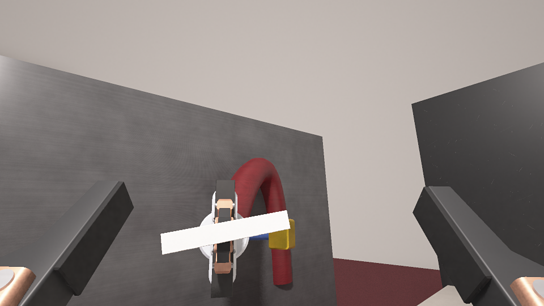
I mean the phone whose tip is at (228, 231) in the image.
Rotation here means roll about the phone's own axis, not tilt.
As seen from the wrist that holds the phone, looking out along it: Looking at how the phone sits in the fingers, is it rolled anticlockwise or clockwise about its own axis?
clockwise

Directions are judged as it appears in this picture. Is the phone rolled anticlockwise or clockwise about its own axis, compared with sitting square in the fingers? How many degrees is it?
anticlockwise, 10 deg
